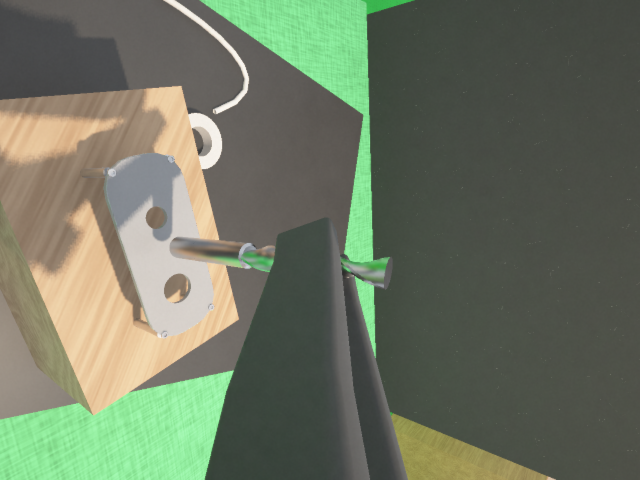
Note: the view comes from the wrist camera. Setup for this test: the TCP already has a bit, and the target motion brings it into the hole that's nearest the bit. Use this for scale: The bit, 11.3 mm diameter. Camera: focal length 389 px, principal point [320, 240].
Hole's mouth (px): [156, 217]
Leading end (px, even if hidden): [177, 247]
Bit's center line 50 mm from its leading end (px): [242, 255]
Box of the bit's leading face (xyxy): [170, 238, 185, 255]
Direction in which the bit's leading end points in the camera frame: [-0.80, -0.06, 0.60]
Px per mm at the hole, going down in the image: 1.9
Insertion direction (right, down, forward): [-0.79, -0.10, 0.61]
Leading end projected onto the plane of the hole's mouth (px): [162, 244]
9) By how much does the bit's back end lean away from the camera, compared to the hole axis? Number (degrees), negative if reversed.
1
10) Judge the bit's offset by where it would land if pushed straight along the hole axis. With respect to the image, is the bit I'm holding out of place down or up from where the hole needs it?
down
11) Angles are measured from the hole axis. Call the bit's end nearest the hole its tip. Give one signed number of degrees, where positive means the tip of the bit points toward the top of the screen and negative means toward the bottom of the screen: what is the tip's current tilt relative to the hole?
-2
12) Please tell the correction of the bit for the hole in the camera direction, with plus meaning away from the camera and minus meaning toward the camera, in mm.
-5.9 mm
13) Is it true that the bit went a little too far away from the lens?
Yes
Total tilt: 2°
